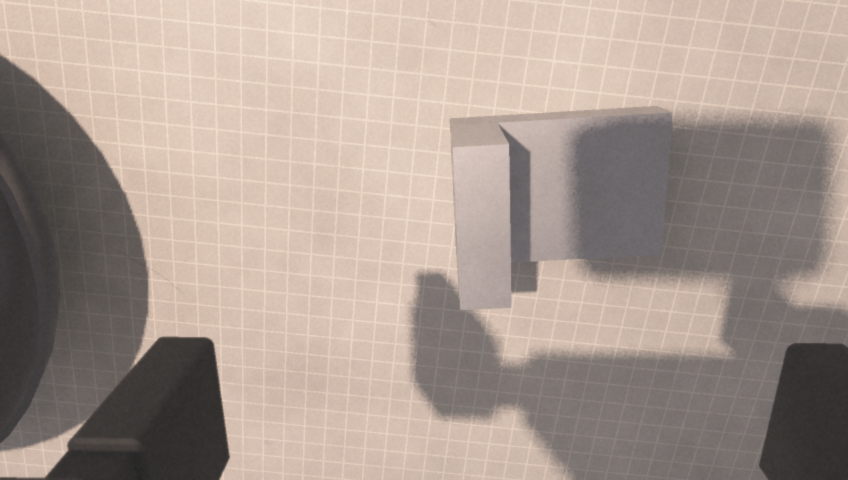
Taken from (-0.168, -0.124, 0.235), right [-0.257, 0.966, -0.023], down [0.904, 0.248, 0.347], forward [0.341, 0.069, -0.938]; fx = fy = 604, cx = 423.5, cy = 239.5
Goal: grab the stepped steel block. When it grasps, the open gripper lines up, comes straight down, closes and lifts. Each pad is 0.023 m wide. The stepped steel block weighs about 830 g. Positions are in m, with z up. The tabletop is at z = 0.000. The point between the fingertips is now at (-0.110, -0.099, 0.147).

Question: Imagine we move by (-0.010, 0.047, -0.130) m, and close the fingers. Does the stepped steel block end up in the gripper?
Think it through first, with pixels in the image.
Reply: Open fingertips: (466, 200) and (719, 201)
Their height above the table: 0.017 m
Way in: a finger hits the stepped steel block at (470, 197).
Answer: No

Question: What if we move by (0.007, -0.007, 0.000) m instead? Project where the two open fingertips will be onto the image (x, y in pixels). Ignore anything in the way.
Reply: (180, 425) and (716, 432)
